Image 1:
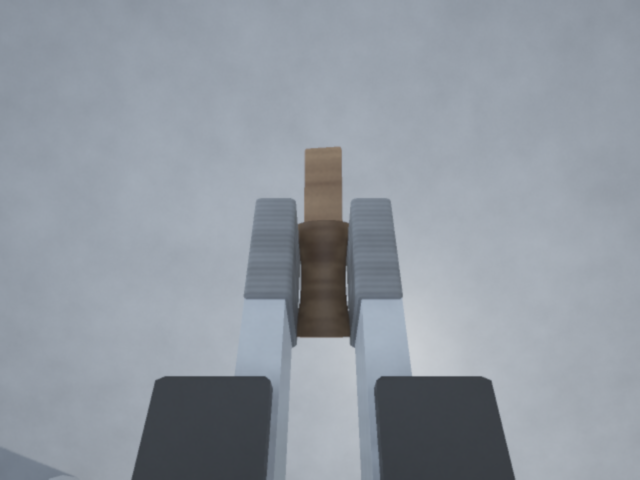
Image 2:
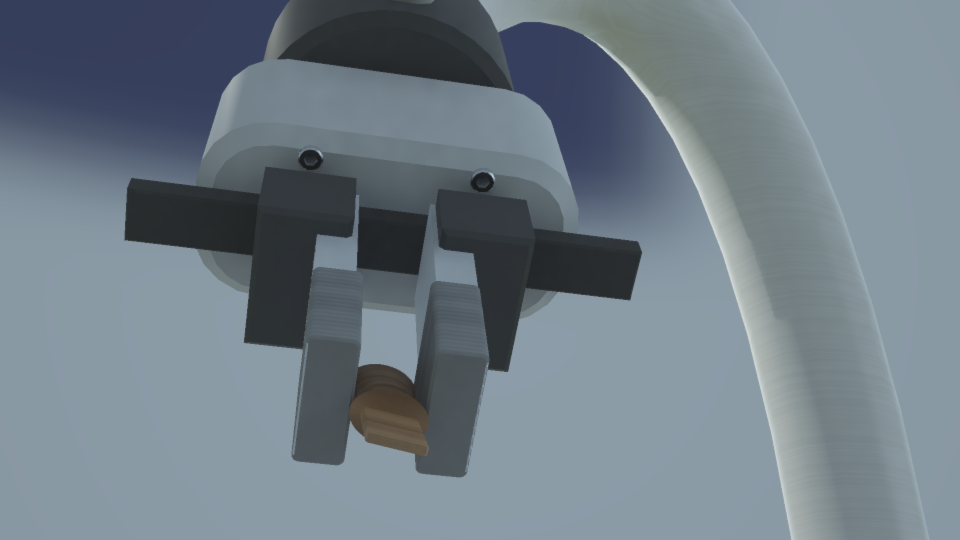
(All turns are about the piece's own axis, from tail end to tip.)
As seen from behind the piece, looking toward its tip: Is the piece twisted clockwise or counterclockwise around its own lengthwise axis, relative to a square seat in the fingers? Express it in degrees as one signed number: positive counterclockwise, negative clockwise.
8

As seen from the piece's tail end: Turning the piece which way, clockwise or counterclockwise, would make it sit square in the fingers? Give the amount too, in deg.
clockwise, 8 degrees

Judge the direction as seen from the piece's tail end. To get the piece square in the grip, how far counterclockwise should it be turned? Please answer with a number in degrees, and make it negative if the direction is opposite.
-8

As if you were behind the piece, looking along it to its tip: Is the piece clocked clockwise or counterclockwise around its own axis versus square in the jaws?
counterclockwise
